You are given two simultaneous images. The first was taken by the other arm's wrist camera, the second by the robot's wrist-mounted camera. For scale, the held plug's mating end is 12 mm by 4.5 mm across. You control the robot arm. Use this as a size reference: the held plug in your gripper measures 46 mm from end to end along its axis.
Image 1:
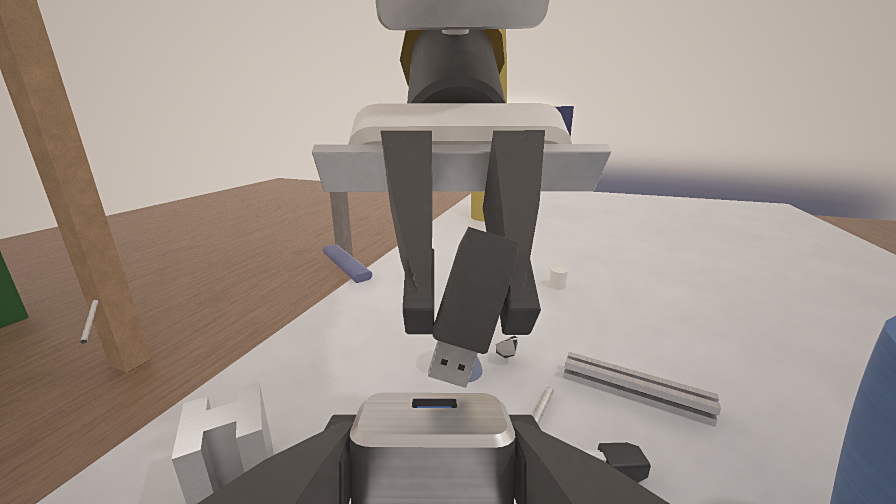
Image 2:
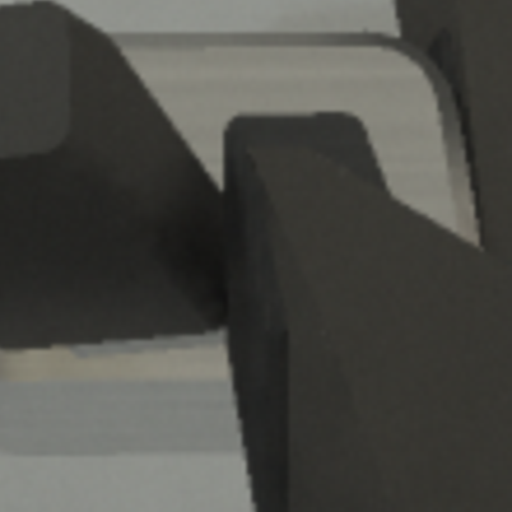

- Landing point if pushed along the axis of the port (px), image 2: [153, 333]
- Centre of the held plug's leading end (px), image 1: [446, 379]
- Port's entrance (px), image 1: [434, 403]
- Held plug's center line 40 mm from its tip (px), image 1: [487, 253]
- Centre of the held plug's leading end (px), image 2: [156, 316]

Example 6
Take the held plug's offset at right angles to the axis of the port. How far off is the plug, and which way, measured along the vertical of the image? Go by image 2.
5.8 mm toward the bottom

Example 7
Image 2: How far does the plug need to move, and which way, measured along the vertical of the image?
5.8 mm toward the top
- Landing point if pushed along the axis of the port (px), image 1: [446, 393]
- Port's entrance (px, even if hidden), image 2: [199, 246]
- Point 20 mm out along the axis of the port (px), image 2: [216, 155]

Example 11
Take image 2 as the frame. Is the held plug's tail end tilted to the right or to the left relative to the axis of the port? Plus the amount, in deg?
Left, 17 degrees

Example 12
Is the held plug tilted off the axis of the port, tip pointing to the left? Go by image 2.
No
